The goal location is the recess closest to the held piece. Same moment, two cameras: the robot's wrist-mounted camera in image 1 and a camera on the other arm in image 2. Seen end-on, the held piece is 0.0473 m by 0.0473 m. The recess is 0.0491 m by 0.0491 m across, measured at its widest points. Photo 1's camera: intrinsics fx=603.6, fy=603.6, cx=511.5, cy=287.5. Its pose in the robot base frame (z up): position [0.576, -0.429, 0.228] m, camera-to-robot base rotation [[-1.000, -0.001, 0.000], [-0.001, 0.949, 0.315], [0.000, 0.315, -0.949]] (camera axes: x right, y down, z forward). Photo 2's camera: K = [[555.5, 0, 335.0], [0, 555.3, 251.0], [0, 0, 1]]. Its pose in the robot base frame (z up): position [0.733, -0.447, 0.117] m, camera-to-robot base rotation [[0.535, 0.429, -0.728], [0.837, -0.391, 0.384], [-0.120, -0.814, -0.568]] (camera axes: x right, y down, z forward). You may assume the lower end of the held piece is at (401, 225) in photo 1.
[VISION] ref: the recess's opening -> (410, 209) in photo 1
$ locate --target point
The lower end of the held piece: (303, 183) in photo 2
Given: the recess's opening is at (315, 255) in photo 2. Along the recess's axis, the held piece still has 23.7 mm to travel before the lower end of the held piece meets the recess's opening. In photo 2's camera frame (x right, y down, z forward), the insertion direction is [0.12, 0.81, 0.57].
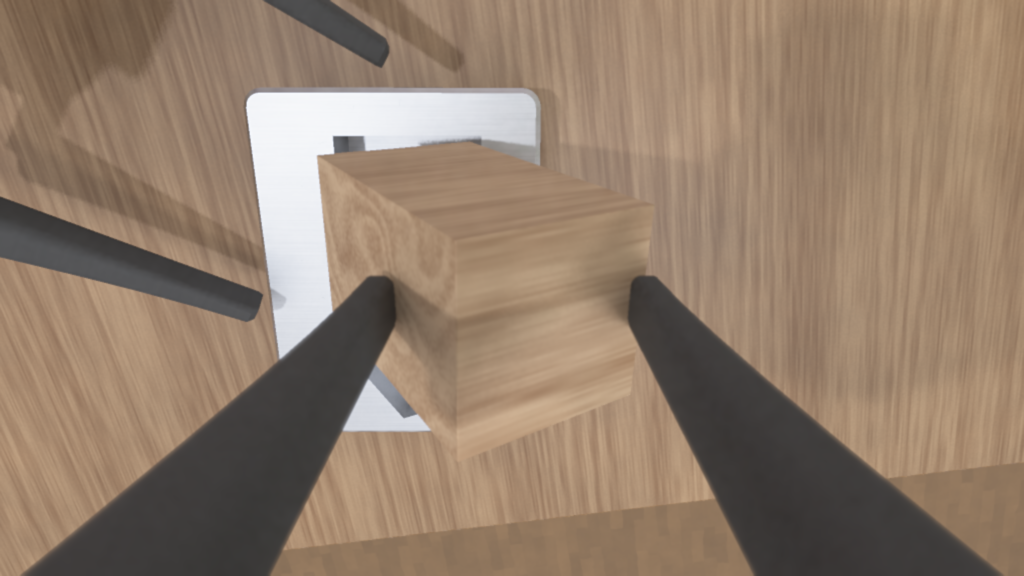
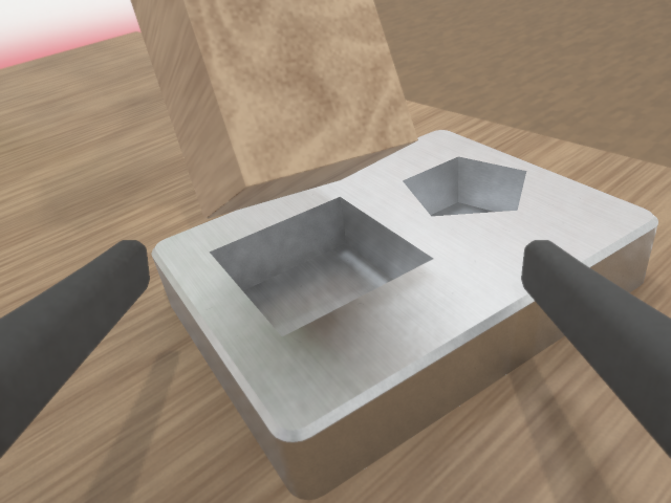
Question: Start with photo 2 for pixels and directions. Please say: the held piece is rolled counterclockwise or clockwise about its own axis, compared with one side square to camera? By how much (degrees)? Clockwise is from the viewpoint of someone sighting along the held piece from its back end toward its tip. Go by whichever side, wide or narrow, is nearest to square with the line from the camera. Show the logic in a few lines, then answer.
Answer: Across its tip, its midline runs from (222, 206) to (374, 163)
Square to the camera, that would run from (221, 210) to (384, 156)
So it's rolled about 24° counterclockwise
So: Counterclockwise, 24°
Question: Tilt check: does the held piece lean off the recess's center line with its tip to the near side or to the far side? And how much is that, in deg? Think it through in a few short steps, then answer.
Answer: If it were straight, the held piece would be seen about 63° from end-on
It's seen about 95° from end-on
Its back end leans 95 - 63 = 32° to the far side, so its tip points to the near side
So: Near side, 32°
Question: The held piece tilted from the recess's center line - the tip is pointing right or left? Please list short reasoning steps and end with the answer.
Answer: Tip at (303, 183)
30 mm back along its center line: (268, 78)
If it were straight, that would be at (284, 74)
The difference has a component of 17.2 px left
At about 3.87 px/mm, that's 17.2 / 3.87 = 4.4 mm
Its back end leans asin(4.4 / 30) = 8° that way, so its tip points right
So: Right
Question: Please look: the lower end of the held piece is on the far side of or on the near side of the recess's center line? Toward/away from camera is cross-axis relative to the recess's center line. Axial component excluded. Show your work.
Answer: Photo 2: tip at (303, 183), recess at (315, 255)
Photo 1: tip at (401, 225), recess at (410, 209)
Let g be the gap along the axis, d the offset away from photo 2's camera, and s the offset to the right in photo 2
s ≈ 0.0 mm
In photo 2 it looks 20.1 mm out along the axis: 0.82 g + 0.57 d = 20.1
In photo 1 it looks 1.1 mm across the axis (right is positive): 0.96 d + 0.27 s = 1.1
Solving: g = 23.7 mm, d = 1.1 mm
So: Far side
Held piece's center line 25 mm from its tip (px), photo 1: (438, 250)
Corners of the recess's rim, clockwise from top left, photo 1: (332, 135), (481, 135), (483, 277), (345, 277)
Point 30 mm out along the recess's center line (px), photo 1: (394, 228)
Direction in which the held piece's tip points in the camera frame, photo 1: [-0.55, -0.35, 0.76]
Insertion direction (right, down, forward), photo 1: [0.00, -0.32, 0.95]
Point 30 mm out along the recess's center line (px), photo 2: (300, 164)
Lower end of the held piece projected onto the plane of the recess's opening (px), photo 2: (315, 253)
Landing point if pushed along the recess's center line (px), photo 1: (413, 210)
